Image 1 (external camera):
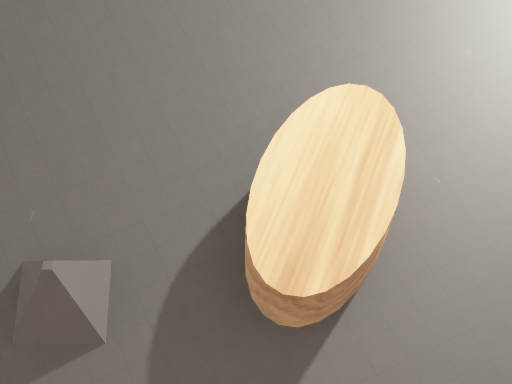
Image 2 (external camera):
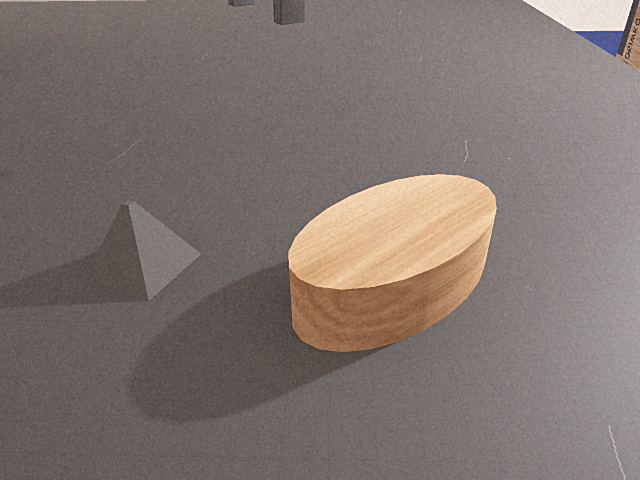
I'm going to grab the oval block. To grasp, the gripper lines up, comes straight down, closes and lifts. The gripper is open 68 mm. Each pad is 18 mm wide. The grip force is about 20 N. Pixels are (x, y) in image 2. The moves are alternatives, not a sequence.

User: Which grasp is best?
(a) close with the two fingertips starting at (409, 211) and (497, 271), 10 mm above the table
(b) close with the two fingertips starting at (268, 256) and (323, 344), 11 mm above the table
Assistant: (a)

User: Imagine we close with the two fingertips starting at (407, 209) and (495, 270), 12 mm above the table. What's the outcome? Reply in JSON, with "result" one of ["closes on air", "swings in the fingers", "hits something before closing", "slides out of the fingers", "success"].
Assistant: {"result": "success"}

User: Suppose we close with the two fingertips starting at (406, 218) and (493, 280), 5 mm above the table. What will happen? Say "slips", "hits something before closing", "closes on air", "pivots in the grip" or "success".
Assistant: success
